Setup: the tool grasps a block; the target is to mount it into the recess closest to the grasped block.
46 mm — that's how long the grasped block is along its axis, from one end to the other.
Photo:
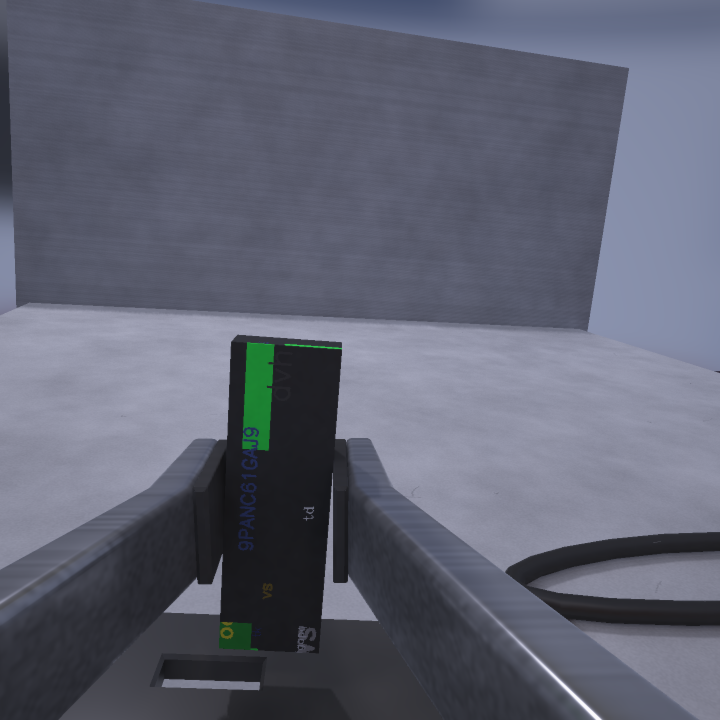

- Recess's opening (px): (210, 671)
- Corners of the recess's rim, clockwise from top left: (164, 655), (263, 659), (259, 687), (154, 683)
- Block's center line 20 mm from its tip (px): (278, 517)
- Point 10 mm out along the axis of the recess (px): (212, 613)
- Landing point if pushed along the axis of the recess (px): (268, 676)
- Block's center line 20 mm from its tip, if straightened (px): (278, 517)

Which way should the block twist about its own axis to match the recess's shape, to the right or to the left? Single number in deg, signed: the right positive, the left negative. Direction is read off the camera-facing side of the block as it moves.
1

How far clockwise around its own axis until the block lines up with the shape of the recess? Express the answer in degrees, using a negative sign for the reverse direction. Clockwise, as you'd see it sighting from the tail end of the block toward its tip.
-1

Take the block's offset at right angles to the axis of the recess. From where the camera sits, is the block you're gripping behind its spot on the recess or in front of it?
In front

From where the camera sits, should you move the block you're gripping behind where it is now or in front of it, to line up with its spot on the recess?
Behind

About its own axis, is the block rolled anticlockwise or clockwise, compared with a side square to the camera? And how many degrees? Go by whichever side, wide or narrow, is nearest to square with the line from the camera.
4° clockwise
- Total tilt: 0°
